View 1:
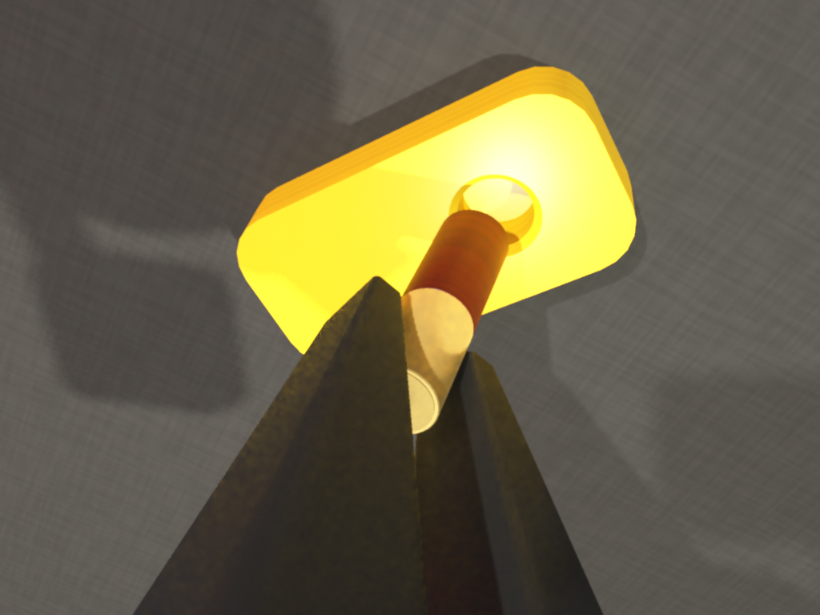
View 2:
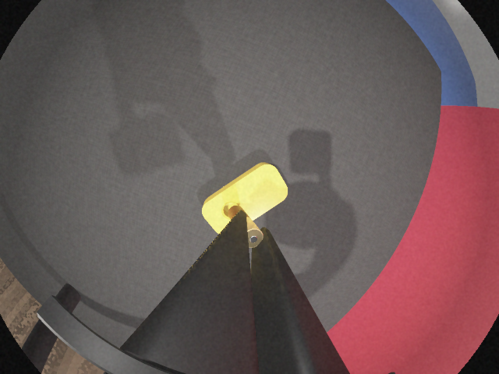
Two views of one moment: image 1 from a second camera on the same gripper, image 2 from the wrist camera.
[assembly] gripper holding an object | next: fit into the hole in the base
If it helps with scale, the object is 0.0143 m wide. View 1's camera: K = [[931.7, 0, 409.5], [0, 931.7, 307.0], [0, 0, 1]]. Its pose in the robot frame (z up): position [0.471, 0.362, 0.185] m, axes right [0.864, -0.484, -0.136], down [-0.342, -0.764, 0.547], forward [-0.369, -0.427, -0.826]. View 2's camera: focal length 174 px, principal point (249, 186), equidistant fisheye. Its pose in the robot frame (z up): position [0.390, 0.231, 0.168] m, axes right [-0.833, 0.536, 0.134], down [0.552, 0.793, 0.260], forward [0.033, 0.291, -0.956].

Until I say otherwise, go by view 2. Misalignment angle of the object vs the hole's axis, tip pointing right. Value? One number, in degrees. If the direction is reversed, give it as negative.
-10
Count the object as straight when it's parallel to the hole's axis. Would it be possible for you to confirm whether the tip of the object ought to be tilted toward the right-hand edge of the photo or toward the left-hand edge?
It ought to be tilted toward the right-hand edge.
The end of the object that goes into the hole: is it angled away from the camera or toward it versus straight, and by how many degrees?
Away from the camera, 2°
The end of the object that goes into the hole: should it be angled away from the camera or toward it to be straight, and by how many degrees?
Toward the camera, 2°
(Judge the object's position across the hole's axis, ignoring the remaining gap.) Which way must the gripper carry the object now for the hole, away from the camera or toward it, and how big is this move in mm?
Away from the camera, 1.2 mm.
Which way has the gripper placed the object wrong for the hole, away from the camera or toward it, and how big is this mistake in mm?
Toward the camera, 1.2 mm.
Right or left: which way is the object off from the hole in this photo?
It's off to the right.
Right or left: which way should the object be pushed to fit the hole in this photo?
It should be pushed to the left.
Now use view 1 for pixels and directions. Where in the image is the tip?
(474, 240)
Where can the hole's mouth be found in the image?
(495, 217)
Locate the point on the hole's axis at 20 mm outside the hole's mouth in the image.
(488, 267)
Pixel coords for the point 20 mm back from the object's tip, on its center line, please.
(446, 295)
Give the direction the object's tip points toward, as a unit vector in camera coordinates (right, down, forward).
[0.30, -0.56, 0.77]
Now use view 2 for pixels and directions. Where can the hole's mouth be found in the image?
(231, 210)
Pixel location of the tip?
(235, 212)
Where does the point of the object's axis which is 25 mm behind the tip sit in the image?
(242, 223)
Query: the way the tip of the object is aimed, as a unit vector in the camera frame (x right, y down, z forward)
[-0.30, -0.21, 0.93]
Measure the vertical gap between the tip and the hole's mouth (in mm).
7.9
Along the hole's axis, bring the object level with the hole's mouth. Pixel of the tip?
(235, 209)
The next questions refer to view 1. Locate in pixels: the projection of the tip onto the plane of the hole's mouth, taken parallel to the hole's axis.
(477, 221)
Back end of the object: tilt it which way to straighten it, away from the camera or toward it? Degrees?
Toward the camera, 3°
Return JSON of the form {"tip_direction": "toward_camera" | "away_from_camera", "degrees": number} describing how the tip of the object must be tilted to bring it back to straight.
{"tip_direction": "away_from_camera", "degrees": 3}
